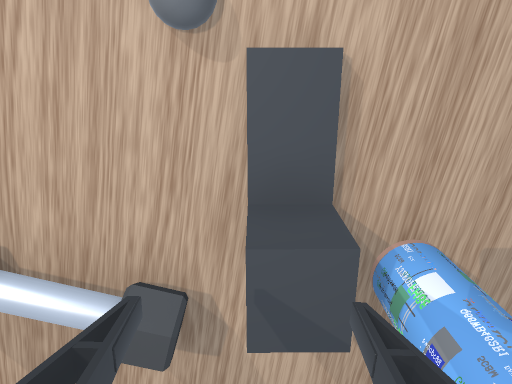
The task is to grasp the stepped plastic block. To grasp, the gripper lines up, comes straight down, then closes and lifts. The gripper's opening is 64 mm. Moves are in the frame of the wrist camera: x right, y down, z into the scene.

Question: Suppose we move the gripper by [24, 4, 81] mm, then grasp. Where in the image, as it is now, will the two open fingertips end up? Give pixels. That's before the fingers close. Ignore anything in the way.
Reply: [236, 264] and [354, 267]

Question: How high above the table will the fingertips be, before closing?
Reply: 48 mm

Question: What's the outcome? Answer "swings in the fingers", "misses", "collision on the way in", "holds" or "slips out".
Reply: holds

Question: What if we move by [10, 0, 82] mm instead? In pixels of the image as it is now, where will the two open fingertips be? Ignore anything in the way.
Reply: [209, 256] and [327, 260]

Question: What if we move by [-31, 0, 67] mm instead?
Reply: [123, 262] and [252, 265]
